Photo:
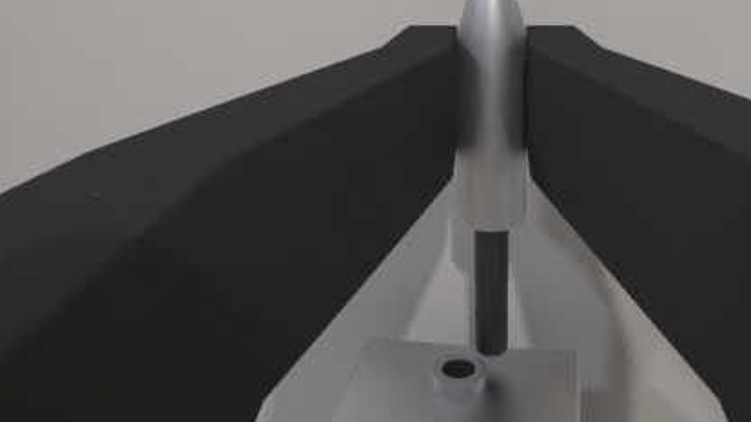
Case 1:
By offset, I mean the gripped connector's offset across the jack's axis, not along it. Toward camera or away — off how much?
6 mm away from the camera.

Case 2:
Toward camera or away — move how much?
6 mm toward the camera.

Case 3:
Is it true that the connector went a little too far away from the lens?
Yes

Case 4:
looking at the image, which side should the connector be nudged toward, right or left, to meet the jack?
left

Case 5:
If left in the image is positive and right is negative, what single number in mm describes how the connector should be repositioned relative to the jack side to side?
+6 mm
